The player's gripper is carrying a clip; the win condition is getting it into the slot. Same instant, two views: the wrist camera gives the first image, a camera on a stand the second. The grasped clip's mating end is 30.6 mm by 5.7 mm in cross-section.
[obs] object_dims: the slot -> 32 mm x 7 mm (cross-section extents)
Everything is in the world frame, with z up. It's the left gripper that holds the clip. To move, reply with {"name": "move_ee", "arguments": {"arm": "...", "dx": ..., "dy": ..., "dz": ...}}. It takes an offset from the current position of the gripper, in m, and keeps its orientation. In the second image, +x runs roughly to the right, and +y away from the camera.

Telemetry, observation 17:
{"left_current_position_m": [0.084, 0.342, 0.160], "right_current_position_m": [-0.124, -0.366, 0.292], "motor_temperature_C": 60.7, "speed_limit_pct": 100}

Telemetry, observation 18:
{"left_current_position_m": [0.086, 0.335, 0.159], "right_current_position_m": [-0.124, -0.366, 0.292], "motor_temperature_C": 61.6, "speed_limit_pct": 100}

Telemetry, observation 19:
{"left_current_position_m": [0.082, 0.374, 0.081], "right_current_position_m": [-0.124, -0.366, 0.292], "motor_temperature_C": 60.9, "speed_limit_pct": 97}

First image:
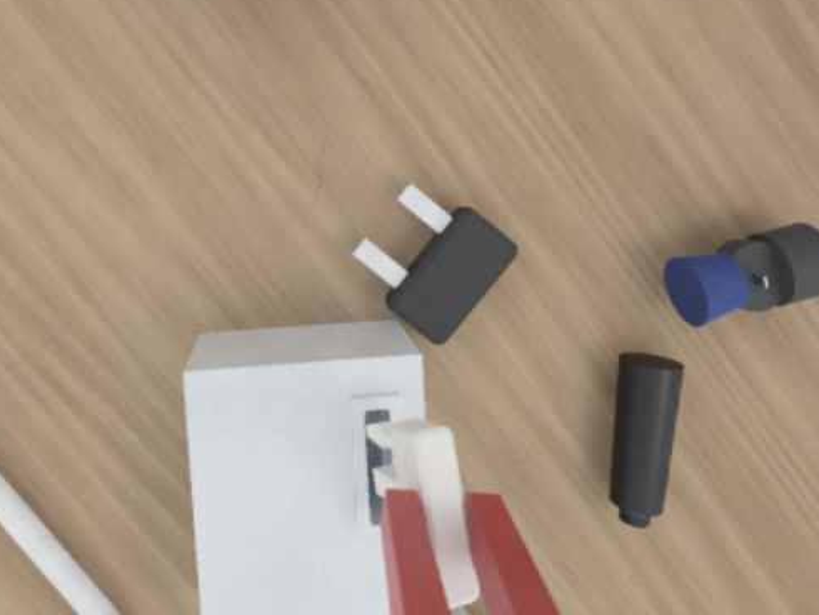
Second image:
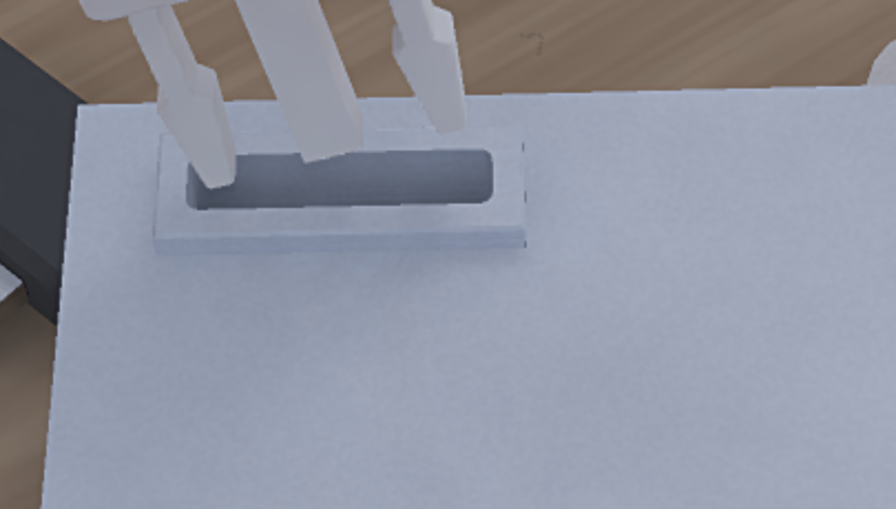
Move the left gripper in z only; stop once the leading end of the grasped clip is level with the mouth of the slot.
{"name": "move_ee", "arguments": {"arm": "left", "dx": 0.000, "dy": 0.000, "dz": -0.006}}
